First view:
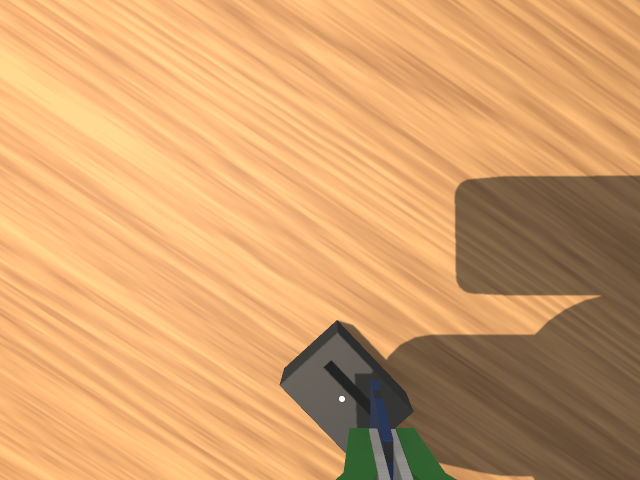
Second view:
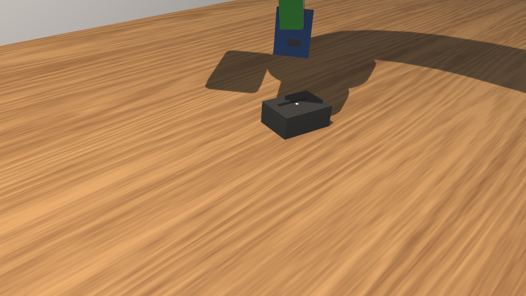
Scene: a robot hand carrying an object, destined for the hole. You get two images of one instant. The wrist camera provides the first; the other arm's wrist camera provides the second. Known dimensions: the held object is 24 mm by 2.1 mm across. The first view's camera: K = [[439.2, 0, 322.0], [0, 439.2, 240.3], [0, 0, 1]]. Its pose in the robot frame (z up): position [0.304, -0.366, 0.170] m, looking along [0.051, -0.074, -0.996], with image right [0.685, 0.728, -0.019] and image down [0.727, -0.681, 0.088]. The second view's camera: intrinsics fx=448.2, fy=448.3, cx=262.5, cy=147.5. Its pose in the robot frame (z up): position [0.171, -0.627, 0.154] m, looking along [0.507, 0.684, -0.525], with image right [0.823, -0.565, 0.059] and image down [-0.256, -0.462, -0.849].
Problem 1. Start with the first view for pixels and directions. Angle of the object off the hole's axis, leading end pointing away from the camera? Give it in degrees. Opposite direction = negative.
0

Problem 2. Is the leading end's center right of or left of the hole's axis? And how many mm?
5.4 mm right

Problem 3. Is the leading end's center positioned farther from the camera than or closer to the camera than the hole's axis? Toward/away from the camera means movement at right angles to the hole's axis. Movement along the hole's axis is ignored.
Closer

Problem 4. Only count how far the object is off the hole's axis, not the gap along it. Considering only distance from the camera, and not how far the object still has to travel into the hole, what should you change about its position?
Move it farther from the camera

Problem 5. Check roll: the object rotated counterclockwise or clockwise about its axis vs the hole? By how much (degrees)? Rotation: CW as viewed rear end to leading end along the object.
43° clockwise

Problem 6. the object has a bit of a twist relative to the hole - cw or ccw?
cw

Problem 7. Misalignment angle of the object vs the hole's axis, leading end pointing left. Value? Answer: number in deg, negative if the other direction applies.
0
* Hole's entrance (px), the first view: (352, 389)
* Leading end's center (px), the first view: (373, 420)
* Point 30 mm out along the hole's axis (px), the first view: (356, 433)
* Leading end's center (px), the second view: (290, 55)
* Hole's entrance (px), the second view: (292, 101)
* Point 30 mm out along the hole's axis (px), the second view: (296, 61)
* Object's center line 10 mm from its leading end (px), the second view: (292, 41)
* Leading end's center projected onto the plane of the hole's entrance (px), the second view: (286, 97)
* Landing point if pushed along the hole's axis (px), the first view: (365, 376)
